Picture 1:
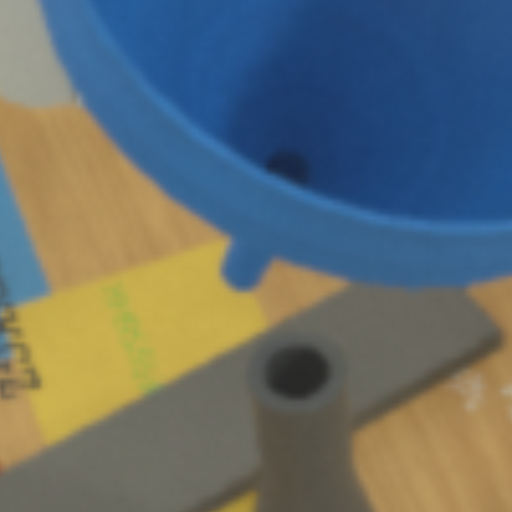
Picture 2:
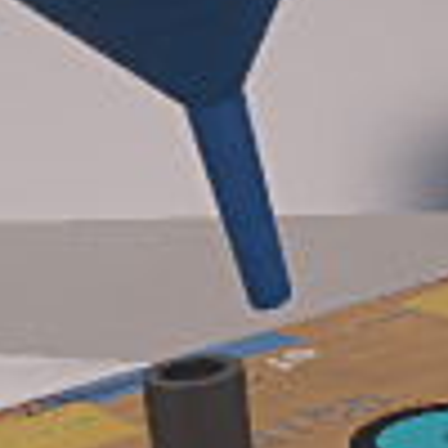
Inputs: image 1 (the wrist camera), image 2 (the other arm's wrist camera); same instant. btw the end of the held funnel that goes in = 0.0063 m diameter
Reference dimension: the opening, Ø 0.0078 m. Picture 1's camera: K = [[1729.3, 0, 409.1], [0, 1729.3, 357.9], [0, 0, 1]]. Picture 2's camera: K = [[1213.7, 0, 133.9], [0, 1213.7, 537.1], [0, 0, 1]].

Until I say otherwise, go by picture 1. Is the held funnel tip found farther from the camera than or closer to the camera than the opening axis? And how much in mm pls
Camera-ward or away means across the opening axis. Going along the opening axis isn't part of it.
Farther, 12 mm
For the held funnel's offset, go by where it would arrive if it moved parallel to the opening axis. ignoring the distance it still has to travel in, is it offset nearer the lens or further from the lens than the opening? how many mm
further from the lens, 12 mm
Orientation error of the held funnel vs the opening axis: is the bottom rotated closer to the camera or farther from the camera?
Farther
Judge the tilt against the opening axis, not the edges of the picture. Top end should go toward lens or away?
away
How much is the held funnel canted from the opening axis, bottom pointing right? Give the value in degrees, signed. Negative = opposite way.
-15
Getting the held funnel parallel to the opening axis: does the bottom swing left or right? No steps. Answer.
Right
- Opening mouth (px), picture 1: [297, 371]
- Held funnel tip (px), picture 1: [241, 272]
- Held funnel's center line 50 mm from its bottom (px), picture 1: [348, 42]
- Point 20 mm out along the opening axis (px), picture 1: [285, 261]
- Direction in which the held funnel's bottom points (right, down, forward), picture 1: [-0.28, 0.38, 0.88]
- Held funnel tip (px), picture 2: [270, 297]
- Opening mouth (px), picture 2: [192, 369]
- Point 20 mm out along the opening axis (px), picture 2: [170, 186]
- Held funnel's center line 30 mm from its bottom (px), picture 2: [199, 48]
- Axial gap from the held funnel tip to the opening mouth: 5 mm
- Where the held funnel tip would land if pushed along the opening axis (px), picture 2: [274, 339]
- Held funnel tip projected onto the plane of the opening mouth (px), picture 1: [245, 298]
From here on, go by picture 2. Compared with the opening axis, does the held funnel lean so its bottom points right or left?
Right
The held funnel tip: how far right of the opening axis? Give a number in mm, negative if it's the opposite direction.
10
